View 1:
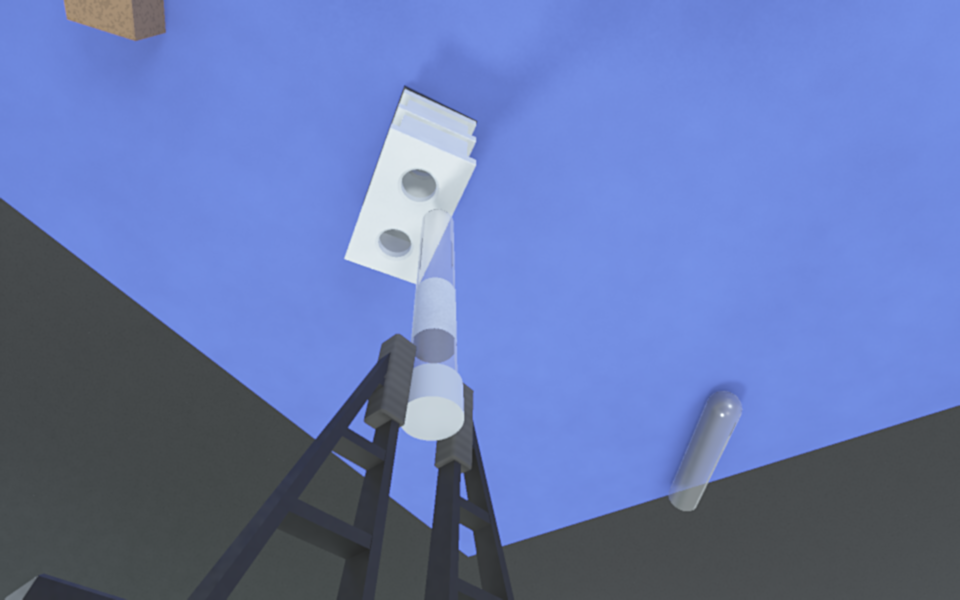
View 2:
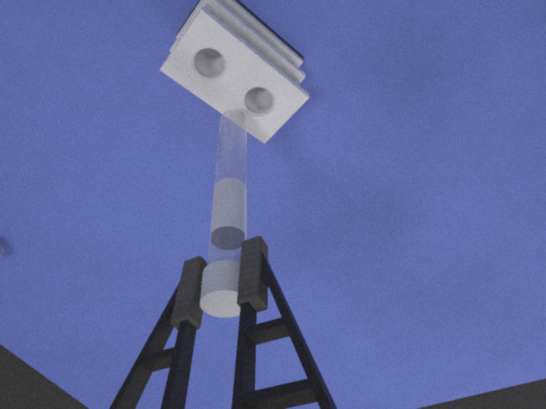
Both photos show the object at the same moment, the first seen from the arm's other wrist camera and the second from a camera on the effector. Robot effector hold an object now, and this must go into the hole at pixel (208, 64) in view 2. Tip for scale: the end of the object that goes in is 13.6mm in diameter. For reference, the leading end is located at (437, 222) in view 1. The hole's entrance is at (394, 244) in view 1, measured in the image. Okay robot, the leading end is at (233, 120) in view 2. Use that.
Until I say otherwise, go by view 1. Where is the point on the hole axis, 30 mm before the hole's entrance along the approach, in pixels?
(385, 282)

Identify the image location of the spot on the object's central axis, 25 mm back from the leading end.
(436, 251)

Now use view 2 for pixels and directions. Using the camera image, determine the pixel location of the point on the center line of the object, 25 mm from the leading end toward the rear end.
(232, 148)

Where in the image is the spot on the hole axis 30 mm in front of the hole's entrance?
(201, 90)

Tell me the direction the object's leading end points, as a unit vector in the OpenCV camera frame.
[-0.05, -0.69, 0.72]

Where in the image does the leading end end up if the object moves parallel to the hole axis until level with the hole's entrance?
(234, 110)

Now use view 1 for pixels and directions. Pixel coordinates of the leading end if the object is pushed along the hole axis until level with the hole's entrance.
(439, 210)

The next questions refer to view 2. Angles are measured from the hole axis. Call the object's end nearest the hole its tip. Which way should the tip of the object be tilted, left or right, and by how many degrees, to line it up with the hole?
Right, 3 degrees

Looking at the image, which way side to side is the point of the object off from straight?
Left

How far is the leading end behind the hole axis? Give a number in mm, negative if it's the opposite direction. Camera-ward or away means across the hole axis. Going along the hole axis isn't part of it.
21.9

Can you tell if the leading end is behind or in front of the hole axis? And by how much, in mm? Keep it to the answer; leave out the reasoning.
21.9 mm behind

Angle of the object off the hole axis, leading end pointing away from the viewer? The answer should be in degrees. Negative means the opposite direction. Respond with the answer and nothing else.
-3
